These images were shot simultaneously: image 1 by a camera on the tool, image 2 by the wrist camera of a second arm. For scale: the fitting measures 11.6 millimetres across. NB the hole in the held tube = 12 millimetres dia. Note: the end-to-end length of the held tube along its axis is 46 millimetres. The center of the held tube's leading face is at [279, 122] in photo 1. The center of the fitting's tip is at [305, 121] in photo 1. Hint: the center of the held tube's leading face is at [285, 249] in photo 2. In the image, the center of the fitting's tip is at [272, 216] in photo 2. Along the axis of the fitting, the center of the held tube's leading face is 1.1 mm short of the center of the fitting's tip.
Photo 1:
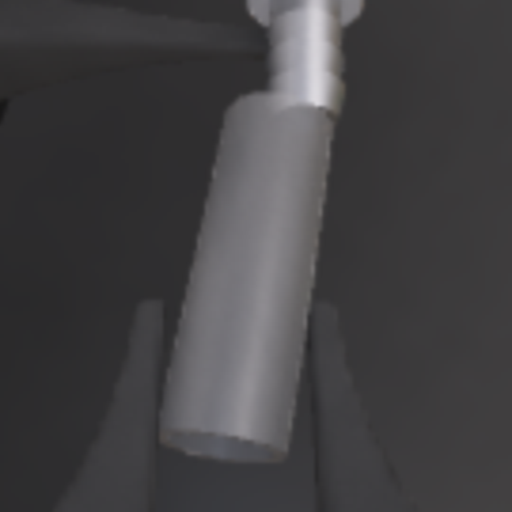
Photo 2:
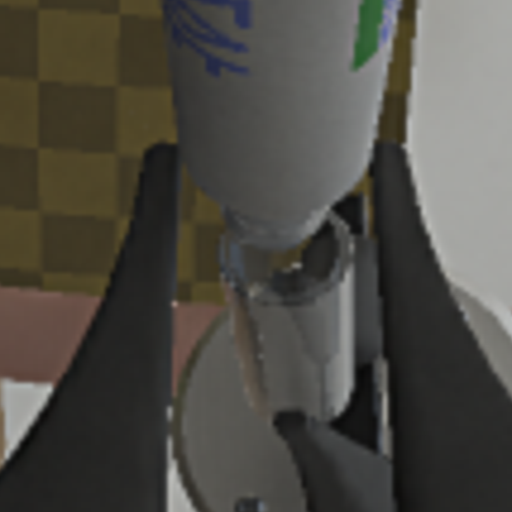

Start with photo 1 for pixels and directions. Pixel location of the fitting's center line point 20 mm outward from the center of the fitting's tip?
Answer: [304, 252]
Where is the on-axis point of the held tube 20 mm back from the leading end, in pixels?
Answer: [257, 250]
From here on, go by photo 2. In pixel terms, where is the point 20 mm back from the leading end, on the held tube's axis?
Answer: [291, 317]
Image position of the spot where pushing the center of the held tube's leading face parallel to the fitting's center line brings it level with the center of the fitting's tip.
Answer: [285, 245]
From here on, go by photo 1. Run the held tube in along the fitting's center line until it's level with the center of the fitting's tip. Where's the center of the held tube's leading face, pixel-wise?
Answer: [279, 115]
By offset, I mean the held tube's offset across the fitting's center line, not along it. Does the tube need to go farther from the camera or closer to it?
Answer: Farther from the camera, by 1.5 mm.
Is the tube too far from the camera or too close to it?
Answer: Too close to the camera, by 1.5 mm.
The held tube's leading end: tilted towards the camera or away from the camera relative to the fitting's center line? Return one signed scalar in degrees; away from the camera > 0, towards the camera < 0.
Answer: 4
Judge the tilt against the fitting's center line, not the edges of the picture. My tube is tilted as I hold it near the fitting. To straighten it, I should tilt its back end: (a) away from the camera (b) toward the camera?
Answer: a
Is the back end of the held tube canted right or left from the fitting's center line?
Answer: left
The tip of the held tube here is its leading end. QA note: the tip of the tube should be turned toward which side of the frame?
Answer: Left
